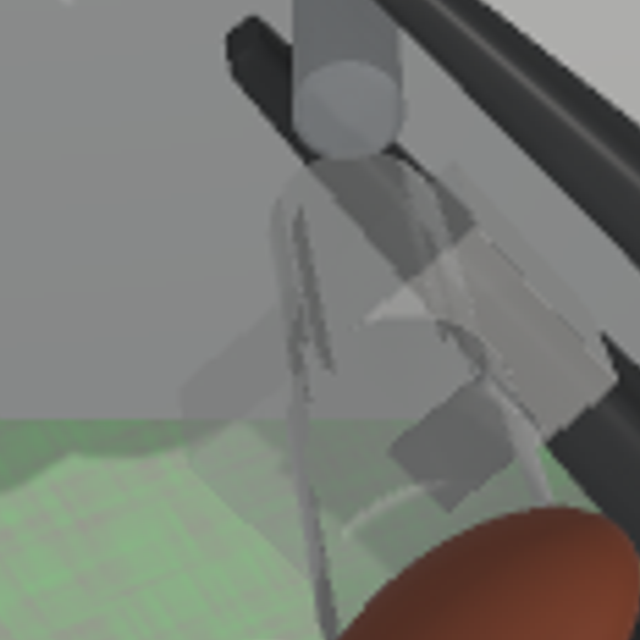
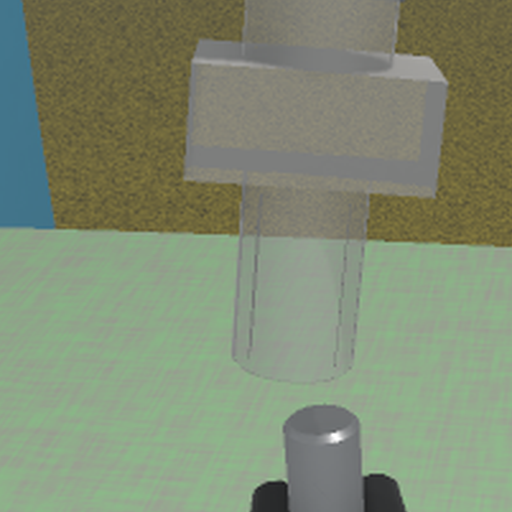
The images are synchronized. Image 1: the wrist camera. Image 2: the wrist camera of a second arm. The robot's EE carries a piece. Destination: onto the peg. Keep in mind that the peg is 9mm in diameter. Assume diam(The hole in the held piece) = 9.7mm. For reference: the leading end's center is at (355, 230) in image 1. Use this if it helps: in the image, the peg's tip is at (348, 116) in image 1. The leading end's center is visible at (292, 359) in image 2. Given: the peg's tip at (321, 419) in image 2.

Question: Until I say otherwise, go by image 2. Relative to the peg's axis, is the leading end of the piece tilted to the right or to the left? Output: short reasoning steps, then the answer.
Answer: Leading end at (292, 359)
30 mm back along its center line: (314, 91)
If it were straight, that would be at (273, 94)
The difference has a component of 41.2 px to the right
At about 9.78 px/mm, that's 41.2 / 9.78 = 4.2 mm
Its back end leans asin(4.2 / 30) = 8° that way, so its leading end points to the left
So: left
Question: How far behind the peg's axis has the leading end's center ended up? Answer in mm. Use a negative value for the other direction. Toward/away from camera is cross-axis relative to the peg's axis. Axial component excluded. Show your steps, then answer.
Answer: Image 2: leading end at (292, 359), peg at (321, 419)
Image 1: leading end at (355, 230), peg at (348, 116)
Let g be the gap along the axis, d the offset away from image 2's camera, and s the offset to the right in image 2
s ≈ -2.8 mm
In image 2 it looks 6.8 mm out along the axis: 0.88 g + 0.48 d = 6.8
In image 1 it looks 8.8 mm out along the axis: 0.47 g - 0.7 d - 0.54 s = 8.8
Solving: g = 9.8 mm, d = -3.8 mm
So: -3.8
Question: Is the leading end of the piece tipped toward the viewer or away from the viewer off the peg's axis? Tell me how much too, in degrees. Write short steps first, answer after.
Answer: If it were straight, the piece would be seen about 64° from end-on
It's seen about 67° from end-on
Its back end leans 67 - 64 = 3° away from the viewer, so its leading end points toward the viewer
So: 3 degrees toward
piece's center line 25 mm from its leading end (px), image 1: (389, 369)
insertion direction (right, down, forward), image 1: [-0.09, -0.52, 0.85]
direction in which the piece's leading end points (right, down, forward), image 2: [-0.10, 0.92, 0.38]
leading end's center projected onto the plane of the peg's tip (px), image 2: (297, 437)
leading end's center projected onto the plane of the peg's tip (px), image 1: (352, 168)
